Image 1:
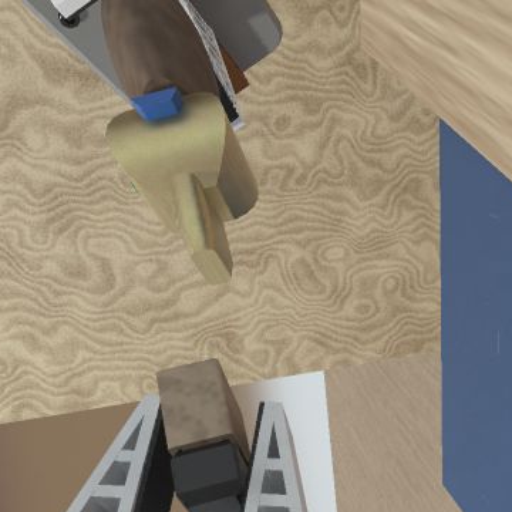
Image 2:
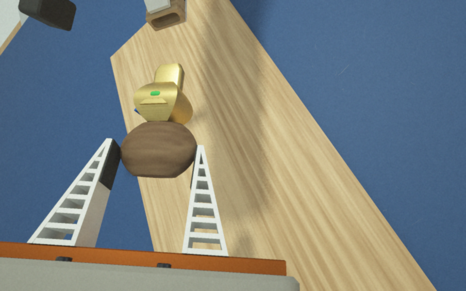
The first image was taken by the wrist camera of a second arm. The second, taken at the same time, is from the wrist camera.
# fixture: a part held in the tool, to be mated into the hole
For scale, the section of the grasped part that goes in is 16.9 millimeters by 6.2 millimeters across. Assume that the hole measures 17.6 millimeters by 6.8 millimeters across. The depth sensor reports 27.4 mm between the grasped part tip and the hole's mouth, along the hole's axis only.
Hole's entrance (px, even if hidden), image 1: (202, 395)
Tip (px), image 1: (211, 267)
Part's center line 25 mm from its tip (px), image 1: (187, 162)
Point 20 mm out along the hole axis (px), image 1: (184, 304)
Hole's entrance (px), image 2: (165, 20)
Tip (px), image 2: (170, 66)
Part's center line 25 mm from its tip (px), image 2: (164, 106)
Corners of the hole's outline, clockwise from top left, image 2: (149, 20), (175, 11), (182, 20), (156, 29)
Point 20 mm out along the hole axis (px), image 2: (164, 48)
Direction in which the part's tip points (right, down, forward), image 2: [0.07, -0.96, 0.28]
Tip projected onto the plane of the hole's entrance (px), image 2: (171, 27)
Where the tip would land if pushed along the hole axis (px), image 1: (237, 387)

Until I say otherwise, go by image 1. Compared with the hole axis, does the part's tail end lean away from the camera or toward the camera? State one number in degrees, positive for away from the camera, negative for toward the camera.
-7.9

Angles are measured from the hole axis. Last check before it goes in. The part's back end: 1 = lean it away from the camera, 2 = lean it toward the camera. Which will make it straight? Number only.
1

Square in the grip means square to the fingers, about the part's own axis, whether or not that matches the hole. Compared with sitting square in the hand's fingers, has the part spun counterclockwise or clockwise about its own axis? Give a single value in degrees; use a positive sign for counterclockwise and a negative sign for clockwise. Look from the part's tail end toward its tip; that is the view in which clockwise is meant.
13.9

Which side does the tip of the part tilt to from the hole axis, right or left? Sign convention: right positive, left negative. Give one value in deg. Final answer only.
0.8

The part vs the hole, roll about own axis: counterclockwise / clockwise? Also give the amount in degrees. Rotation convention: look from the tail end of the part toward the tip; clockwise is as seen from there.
6.5° clockwise

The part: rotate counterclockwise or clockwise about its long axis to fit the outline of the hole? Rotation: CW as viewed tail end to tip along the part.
Counterclockwise

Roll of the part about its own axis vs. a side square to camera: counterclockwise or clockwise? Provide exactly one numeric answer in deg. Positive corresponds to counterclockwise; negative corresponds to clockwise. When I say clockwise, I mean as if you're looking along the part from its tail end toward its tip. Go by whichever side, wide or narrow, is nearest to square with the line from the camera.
-11.6

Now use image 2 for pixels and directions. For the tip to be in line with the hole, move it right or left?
Left

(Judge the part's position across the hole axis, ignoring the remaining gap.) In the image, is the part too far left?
No

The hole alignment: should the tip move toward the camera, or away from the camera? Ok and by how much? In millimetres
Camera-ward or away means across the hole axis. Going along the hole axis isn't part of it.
5.1 mm toward
